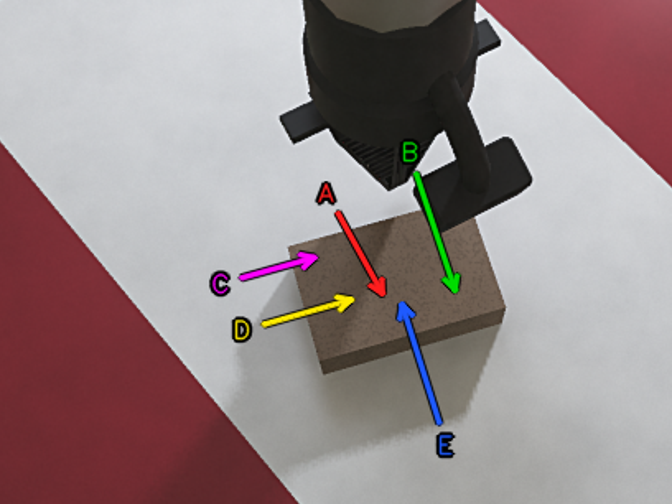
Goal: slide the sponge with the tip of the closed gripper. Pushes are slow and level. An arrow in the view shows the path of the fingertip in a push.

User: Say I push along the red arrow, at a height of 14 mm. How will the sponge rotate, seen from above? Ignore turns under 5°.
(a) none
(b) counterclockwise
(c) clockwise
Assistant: b
